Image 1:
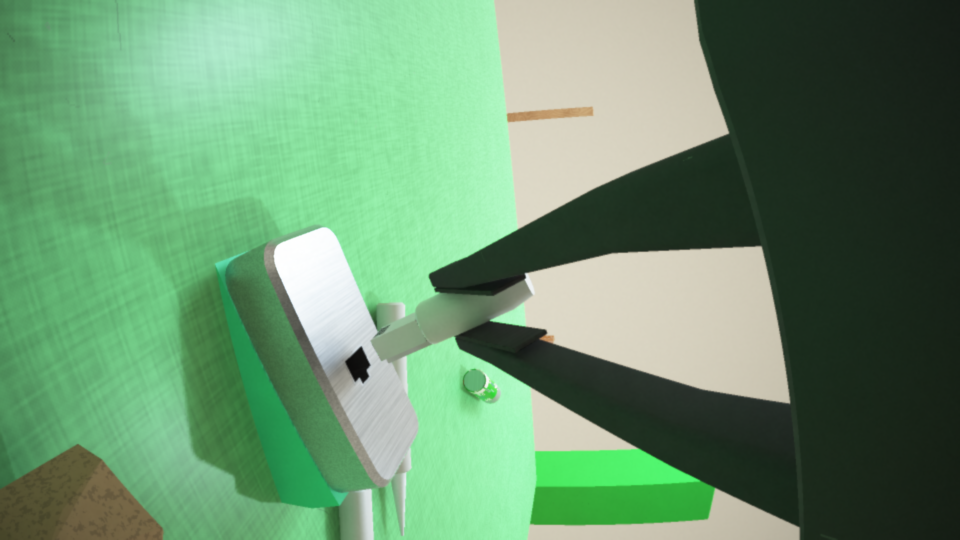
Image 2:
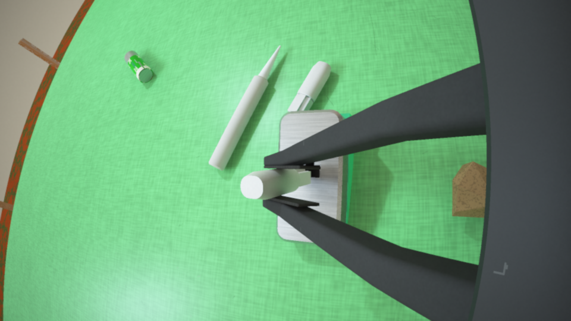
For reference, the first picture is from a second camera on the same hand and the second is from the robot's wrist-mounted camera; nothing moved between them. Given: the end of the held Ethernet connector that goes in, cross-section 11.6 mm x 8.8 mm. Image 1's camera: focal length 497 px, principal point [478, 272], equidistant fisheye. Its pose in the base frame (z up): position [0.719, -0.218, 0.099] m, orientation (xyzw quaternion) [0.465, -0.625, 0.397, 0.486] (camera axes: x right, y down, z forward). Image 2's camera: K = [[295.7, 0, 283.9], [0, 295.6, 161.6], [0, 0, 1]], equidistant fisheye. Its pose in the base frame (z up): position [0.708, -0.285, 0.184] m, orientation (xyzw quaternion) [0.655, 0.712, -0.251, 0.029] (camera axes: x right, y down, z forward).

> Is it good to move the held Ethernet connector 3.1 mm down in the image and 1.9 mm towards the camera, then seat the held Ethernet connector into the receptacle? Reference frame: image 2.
No. That move goes the wrong way. Swing the held Ethernet connector's rear end 5 degrees up in the image and 6 degrees towards the camera, pivoting on its tip. Move the held Ethernet connector 3.1 mm up in the image and 1.9 mm towards the camera. Then guide it straight in.
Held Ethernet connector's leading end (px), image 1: [381, 343]
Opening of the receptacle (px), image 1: [358, 363]
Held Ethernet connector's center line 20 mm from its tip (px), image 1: [442, 316]
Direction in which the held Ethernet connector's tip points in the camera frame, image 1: [-0.89, 0.42, 0.19]
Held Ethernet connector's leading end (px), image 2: [300, 176]
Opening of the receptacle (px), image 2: [309, 171]
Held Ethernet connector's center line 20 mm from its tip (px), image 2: [282, 180]
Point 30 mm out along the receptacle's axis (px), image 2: [289, 170]
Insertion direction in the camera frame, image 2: [0.39, 0.04, 0.92]
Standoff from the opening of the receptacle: 8.9 mm
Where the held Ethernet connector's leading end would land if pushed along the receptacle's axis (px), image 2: [306, 176]
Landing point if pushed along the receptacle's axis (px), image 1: [356, 351]
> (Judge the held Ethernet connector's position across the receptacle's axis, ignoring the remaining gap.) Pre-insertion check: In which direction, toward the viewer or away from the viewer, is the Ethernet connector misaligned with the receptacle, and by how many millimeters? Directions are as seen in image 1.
Away from the viewer, 0.9 mm
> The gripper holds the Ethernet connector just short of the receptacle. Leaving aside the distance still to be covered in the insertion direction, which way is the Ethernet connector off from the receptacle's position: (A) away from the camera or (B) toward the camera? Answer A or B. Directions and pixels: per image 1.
A
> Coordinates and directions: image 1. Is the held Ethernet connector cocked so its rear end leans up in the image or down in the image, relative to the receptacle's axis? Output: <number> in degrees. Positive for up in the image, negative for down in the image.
6
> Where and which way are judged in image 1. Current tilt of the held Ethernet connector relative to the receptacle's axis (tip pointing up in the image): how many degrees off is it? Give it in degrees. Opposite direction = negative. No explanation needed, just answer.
-6
